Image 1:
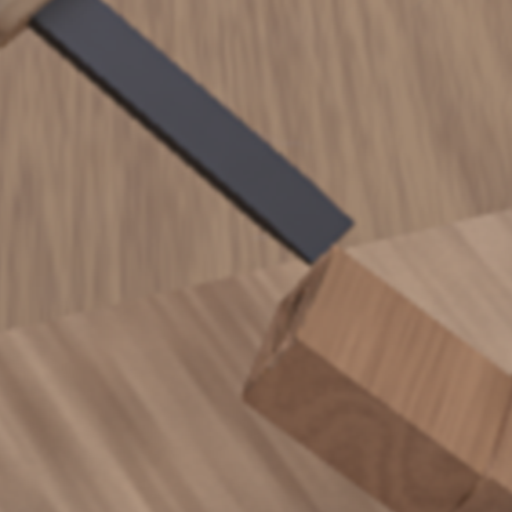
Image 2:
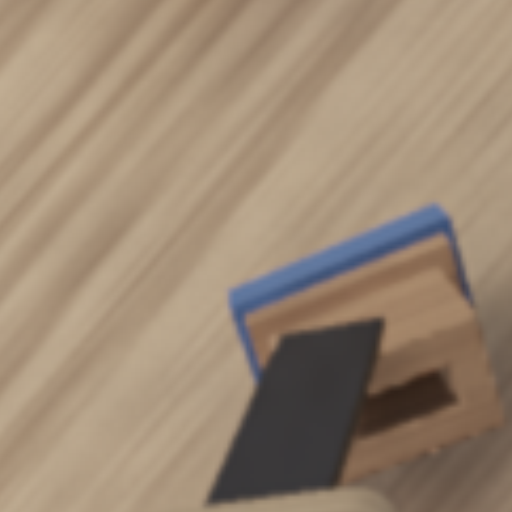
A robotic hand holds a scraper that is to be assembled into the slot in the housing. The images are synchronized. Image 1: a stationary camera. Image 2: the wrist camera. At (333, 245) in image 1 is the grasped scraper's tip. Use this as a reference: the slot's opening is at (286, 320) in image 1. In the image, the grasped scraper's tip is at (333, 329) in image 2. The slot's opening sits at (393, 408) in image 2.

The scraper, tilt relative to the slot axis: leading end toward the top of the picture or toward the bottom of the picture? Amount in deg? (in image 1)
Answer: Down, 4°
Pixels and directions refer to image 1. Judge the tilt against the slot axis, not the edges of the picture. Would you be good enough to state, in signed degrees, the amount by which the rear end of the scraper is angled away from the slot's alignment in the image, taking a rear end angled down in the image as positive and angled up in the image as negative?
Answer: -4°
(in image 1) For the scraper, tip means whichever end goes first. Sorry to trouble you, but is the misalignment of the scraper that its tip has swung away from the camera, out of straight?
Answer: No
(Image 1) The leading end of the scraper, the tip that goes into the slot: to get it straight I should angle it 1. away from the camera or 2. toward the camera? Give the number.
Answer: 1
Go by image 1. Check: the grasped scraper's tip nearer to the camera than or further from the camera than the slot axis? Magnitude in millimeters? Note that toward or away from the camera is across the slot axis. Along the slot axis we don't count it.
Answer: Nearer, 3 mm
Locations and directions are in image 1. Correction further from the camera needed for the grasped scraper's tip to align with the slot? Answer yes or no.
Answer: Yes
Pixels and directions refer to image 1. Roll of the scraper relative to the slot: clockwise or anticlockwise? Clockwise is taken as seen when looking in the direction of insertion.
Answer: Clockwise
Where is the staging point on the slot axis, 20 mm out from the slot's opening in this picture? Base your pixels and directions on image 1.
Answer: (152, 220)
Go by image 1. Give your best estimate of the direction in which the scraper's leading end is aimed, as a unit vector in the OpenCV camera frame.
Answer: [0.76, 0.64, -0.10]
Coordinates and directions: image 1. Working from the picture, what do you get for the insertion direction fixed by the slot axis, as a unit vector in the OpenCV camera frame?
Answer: [0.78, 0.61, 0.17]
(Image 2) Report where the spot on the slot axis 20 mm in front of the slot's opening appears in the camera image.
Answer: (419, 464)
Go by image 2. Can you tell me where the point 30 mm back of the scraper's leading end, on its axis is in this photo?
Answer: (282, 464)
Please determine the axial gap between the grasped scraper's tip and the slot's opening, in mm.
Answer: 1 mm
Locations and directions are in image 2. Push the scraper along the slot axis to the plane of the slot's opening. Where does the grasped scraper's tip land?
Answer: (331, 326)
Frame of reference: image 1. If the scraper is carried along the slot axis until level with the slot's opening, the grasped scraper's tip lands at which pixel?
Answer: (342, 252)
